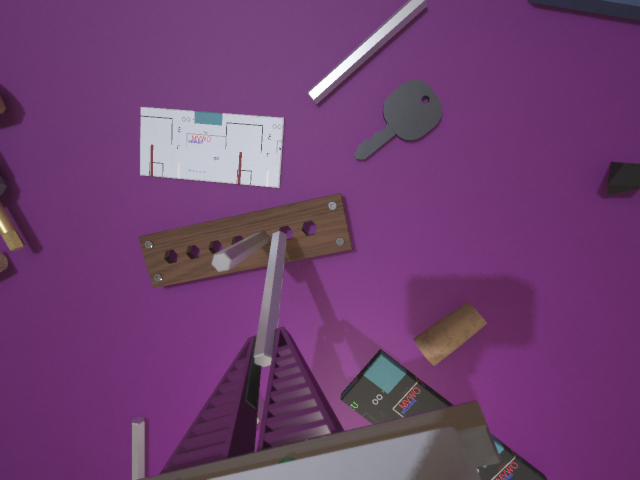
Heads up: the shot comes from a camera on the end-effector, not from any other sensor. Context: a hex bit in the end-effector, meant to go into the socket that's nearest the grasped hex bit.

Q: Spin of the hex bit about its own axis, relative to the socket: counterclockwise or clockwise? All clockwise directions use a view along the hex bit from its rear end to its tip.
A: counterclockwise
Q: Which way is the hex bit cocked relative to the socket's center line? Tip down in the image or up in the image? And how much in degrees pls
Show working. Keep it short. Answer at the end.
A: Tip at (279, 236)
50 mm back along its center line: (269, 313)
If it were straight, that would be at (252, 256)
The difference has a component of 61.9 px down in the image
At about 2.57 px/mm, that's 61.9 / 2.57 = 24.1 mm
Its rear end leans asin(24.1 / 50) = 29° that way, so its tip points up in the image
So: up, 29 deg
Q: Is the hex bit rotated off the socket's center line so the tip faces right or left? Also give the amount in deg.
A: left, 5 deg
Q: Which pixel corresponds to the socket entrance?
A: (285, 233)
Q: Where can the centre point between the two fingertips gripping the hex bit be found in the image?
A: (269, 336)
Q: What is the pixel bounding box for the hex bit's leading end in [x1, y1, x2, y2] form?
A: [273, 231, 285, 241]
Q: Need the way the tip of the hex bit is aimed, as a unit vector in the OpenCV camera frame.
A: [-0.01, -0.61, 0.79]
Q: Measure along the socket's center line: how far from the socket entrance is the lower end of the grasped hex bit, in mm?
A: Unclear from nearly end-on: about 2 to 22 mm. A side view would settle it.
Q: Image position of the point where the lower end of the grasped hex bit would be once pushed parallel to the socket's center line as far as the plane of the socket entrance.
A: (284, 233)
